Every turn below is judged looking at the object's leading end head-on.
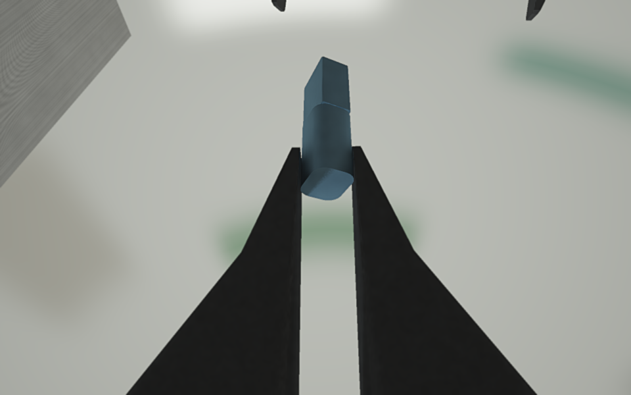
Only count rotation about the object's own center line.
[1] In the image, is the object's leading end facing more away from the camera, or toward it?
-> Away
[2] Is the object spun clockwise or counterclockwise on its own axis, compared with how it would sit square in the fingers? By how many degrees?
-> Counterclockwise, 26 degrees
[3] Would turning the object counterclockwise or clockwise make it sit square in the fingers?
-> Clockwise
